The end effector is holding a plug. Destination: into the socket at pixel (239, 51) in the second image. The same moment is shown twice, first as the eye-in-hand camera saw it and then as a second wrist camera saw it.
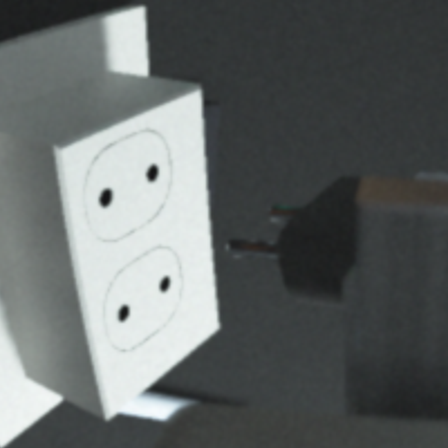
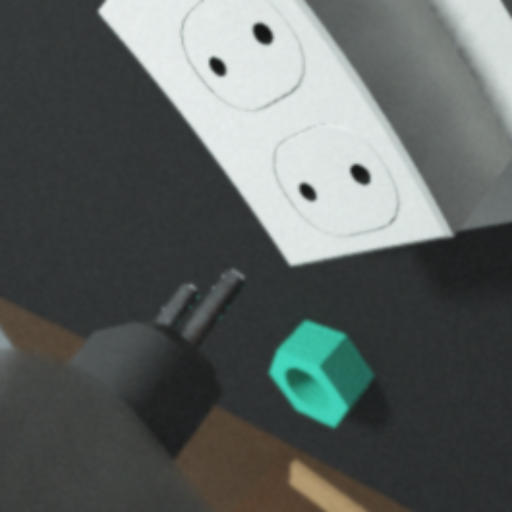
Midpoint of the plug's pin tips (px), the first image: [252, 229]
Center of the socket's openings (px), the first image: [144, 298]
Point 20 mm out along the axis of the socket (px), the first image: [196, 317]
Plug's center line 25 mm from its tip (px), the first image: [340, 237]
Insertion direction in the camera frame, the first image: [-0.90, -0.24, 0.36]
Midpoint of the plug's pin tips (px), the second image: [212, 283]
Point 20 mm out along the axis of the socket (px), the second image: [181, 89]
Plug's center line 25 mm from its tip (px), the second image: [138, 380]
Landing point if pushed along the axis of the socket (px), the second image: [330, 173]
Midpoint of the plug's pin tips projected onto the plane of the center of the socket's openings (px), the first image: [128, 194]

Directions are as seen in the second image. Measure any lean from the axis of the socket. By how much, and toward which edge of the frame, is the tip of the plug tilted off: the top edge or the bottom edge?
9° toward the top edge

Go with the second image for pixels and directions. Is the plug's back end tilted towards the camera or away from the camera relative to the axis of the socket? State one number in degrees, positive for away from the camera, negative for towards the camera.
2

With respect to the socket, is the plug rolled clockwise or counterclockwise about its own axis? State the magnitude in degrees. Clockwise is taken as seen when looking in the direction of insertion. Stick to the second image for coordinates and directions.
Counterclockwise, 3°

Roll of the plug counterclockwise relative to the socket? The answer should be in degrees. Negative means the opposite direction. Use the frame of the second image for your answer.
3

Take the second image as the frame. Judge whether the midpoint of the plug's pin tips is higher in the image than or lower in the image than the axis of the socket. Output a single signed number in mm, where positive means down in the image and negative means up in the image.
34

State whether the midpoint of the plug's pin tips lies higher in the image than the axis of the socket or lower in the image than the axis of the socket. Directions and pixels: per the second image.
Lower

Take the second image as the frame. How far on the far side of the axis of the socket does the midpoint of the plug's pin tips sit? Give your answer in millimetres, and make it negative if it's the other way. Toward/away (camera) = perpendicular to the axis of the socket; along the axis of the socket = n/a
3

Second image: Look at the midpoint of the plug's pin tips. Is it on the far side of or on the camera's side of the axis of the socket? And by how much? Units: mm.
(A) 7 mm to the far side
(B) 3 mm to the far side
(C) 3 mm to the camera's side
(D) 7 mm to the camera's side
B

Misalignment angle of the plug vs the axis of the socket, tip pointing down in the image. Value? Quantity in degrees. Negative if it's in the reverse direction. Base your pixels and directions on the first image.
8

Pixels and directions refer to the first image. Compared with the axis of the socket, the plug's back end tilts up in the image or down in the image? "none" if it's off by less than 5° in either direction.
Up

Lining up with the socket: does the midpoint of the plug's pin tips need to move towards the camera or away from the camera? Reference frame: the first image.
Away
